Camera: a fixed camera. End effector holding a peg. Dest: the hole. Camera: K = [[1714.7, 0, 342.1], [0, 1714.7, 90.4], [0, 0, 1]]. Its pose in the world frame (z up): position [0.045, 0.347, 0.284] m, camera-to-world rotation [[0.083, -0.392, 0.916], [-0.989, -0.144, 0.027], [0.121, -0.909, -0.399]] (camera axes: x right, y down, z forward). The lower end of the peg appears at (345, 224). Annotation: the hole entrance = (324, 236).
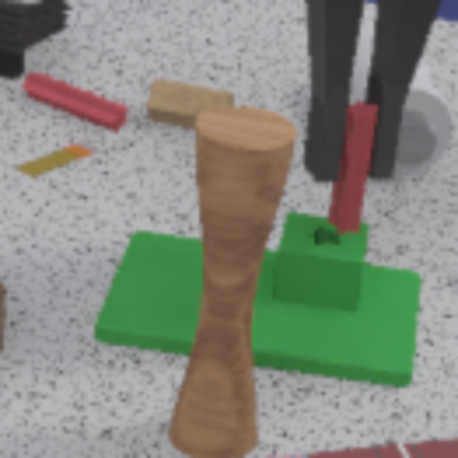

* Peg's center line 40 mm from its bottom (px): (359, 123)
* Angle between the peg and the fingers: 11 deg
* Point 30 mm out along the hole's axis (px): (336, 151)
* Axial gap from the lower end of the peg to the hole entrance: 5.2 mm
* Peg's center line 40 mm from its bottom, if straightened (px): (361, 110)
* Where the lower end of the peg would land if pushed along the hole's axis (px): (343, 239)
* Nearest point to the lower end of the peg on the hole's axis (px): (326, 222)
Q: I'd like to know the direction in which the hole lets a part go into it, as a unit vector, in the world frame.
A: [0.00, 0.00, -1.00]
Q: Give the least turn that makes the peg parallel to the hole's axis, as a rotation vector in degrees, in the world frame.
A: [0, 11, 0]
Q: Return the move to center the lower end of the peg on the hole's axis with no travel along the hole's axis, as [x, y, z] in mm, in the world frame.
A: [0.1, 5.9, 0.0]
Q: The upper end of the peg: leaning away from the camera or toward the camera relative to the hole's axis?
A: Toward
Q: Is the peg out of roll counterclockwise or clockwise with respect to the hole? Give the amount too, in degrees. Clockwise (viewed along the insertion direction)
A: Can't tell exactly from this view: probably between 23 deg clockwise and 24 deg counterclockwise. A closer look or another angle would help.
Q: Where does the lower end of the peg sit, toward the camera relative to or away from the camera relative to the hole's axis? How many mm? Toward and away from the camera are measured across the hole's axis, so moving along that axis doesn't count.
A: Can't tell exactly from this view: probably between 7.0 mm toward and 3.0 mm away. A closer look or another angle would help.
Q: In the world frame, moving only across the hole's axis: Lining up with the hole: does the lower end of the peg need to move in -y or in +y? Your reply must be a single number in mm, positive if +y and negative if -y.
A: 5.9
